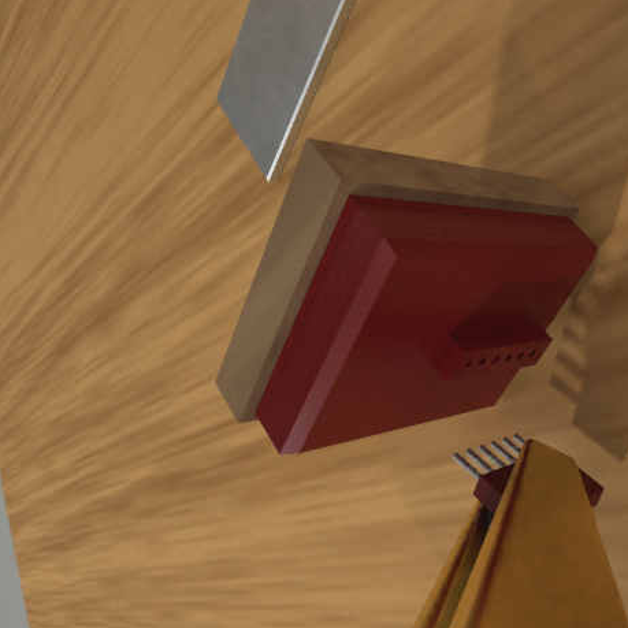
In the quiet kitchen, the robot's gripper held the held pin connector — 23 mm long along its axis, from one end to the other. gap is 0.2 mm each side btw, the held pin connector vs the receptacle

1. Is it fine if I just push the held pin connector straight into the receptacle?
Not yet. Tilt the held pin connector's back end 11 degrees to the left and 9 degrees away from the viewer, pivoting on its leading end. Move the held pin connector 12.7 mm to the right and 15.7 mm toward the viewer. Then push it straight in.
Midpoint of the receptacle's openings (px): (502, 359)
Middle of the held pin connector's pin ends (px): (486, 445)
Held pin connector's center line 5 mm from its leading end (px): (503, 459)
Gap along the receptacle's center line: 5.5 mm
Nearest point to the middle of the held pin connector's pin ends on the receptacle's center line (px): (520, 380)
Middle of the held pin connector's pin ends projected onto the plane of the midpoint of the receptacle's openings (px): (471, 425)
